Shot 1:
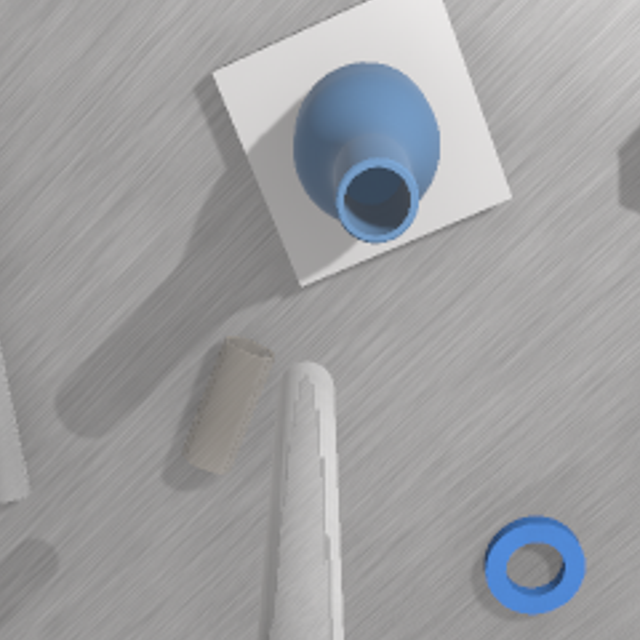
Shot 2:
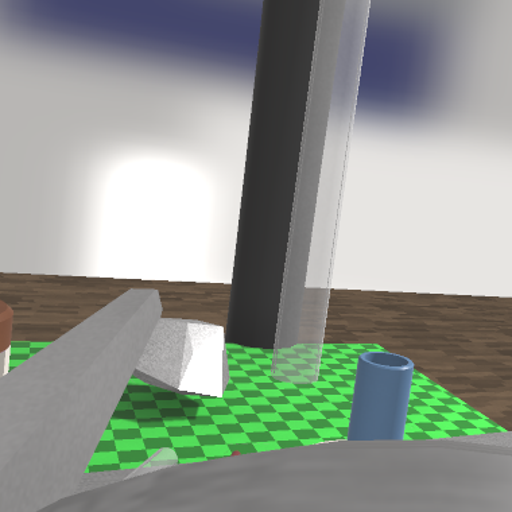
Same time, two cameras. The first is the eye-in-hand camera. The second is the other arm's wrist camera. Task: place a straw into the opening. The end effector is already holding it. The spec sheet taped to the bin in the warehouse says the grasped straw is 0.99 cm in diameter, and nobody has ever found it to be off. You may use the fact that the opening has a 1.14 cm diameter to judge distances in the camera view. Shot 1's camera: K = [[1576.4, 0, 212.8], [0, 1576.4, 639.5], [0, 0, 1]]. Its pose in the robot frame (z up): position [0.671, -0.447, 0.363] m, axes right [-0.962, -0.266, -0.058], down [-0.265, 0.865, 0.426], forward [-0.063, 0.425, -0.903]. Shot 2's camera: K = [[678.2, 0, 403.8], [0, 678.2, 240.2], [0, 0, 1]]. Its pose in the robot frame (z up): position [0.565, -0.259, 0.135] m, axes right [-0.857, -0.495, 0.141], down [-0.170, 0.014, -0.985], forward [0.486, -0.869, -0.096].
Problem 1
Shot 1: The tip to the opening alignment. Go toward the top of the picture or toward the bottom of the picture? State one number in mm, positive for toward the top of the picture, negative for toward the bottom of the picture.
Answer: 32.4
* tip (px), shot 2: [294, 376]
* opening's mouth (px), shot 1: [377, 201]
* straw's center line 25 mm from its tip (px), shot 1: [305, 429]
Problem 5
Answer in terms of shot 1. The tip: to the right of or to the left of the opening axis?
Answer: left
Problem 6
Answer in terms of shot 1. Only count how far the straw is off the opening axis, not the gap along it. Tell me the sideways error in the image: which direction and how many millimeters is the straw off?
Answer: Left, 11.2 mm
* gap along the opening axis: 1.6 mm
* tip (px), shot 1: [306, 389]
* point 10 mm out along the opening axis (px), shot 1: [379, 212]
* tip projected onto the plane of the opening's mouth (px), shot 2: [293, 383]
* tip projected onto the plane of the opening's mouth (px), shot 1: [306, 386]
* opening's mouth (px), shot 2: [386, 359]
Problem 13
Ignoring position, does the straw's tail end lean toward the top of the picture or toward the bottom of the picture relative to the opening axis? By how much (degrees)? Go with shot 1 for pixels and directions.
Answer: up, 1 degree
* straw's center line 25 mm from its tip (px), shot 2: [310, 259]
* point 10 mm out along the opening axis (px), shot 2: [392, 320]
